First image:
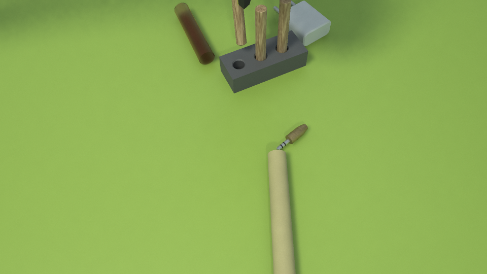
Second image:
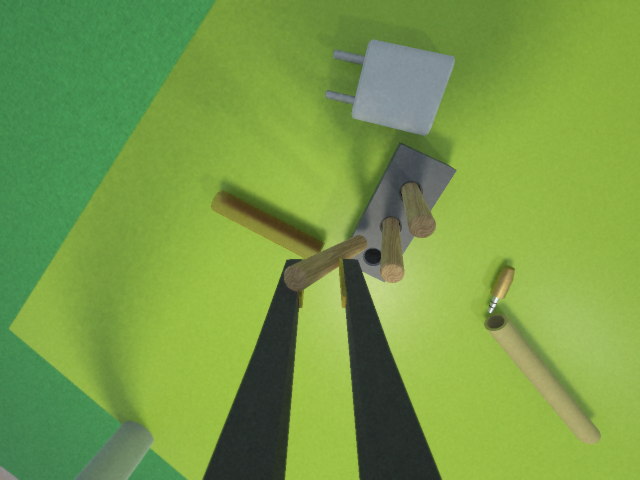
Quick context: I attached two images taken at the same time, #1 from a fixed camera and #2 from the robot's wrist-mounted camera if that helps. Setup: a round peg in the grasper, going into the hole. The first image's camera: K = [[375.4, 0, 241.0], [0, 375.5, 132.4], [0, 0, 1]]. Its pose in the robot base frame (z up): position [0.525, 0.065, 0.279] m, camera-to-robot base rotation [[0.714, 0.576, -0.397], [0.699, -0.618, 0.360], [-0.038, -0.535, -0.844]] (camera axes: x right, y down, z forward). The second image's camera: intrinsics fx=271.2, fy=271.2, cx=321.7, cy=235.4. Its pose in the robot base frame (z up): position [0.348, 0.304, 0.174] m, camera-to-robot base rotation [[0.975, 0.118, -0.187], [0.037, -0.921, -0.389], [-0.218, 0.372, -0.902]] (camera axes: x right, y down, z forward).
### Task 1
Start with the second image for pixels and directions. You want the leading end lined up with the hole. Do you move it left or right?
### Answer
right
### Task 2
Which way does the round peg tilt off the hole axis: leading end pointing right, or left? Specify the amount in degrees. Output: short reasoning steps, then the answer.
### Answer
Leading end at [359, 243]
50 mm back along its center line: [319, 265]
If it were straight, that would be at [347, 291]
The difference has a component of 32.2 px left
At about 2.45 px/mm, that's 32.2 / 2.45 = 13.1 mm
Its tail end leans asin(13.1 / 50) = 15° that way, so its leading end points right
Answer: right, 15 deg
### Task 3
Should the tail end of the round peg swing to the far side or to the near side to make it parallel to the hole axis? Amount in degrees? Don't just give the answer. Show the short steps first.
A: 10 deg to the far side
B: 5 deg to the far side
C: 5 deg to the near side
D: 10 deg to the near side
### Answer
Leading end at [359, 243]
50 mm back along its center line: [319, 265]
If it were straight, that would be at [347, 291]
The difference has a component of 17.4 px to the near side
At about 2.1 px/mm, that's 17.4 / 2.1 = 8.3 mm
Its tail end leans asin(8.3 / 50) = 10° that way, so its leading end points to the far side
Answer: A
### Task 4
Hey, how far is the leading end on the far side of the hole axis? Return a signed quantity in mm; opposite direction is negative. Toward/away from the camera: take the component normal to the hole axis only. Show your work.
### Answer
The second image: leading end at [359, 243], hole at [373, 256]
The first image: leading end at [241, 43], hole at [238, 64]
Let g be the gap along the axis, d the offset away from the second image's camera, and s the offset to the right in the second image
s ≈ -9.2 mm
In the second image it looks -6.9 mm out along the axis: 0.44 g + 0.89 d + 0.05 s = -6.9
In the first image it looks 18.5 mm out along the axis: 0.68 g - 0.47 d - 0.56 s = 18.5
Solving: g = 10.9 mm, d = -12.6 mm
Answer: -12.6
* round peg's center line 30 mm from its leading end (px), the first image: [238, 11]
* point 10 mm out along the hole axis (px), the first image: [238, 56]
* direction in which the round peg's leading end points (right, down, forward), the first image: [0.09, 0.77, 0.64]
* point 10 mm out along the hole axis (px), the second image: [372, 264]
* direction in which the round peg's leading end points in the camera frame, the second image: [0.45, -0.16, 0.88]
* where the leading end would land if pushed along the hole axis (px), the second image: [361, 236]
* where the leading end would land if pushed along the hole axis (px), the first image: [242, 51]
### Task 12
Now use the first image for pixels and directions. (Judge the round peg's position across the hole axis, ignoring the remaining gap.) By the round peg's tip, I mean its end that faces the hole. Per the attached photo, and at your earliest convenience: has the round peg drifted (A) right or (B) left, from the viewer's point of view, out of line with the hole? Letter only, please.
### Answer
A
